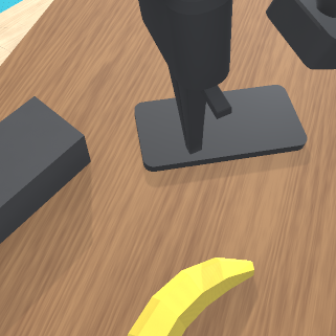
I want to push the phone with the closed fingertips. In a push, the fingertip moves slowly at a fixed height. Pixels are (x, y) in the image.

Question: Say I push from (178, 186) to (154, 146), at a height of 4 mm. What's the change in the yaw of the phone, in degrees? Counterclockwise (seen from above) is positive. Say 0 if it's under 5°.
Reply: -17
